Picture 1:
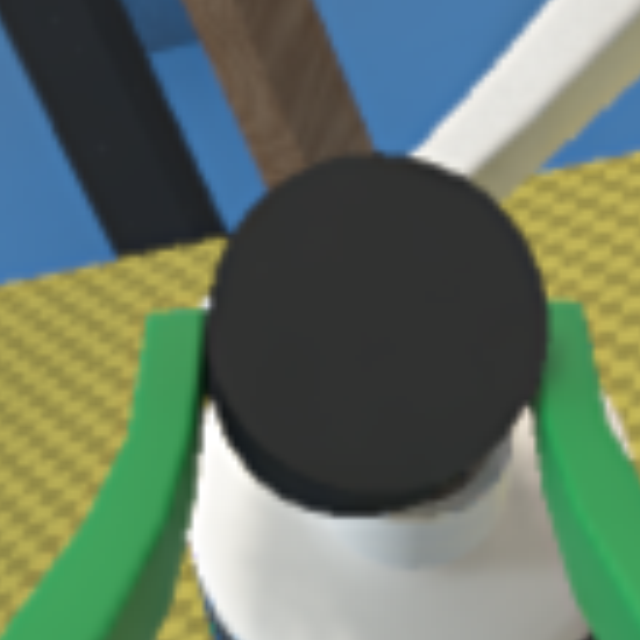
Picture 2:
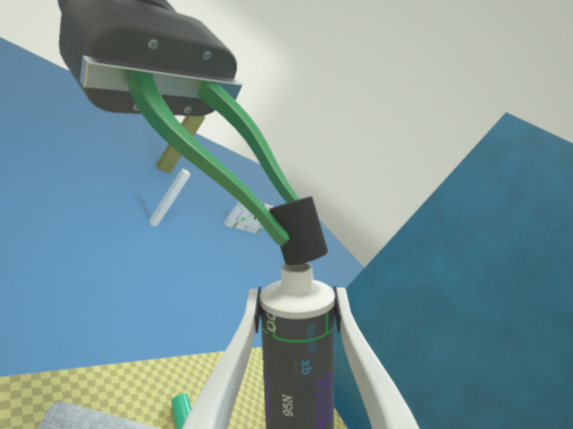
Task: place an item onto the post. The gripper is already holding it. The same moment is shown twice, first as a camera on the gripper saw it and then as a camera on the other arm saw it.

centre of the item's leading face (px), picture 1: (353, 373)
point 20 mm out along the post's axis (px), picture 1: (414, 310)
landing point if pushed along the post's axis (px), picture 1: (354, 394)
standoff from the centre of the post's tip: 3.9 mm
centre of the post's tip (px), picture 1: (412, 426)
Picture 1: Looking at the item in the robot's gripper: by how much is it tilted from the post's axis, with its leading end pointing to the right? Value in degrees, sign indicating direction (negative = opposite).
-4
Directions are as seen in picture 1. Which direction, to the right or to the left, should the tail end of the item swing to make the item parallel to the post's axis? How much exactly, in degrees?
left, 4°
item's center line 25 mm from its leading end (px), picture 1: (377, 324)
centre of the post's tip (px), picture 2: (296, 266)
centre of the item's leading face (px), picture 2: (306, 257)
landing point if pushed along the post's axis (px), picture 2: (306, 265)
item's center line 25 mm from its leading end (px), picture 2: (291, 206)
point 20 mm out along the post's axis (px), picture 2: (295, 224)
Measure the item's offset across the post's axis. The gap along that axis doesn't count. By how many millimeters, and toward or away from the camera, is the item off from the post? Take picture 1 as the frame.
2.6 mm away from the camera.
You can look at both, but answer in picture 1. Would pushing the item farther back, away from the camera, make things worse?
Yes
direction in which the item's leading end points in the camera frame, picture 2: [0.28, 0.96, 0.07]
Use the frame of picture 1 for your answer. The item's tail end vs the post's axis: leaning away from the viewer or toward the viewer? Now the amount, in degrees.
toward, 17°
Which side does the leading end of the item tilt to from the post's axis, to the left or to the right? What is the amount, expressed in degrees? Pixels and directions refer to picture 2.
right, 15°
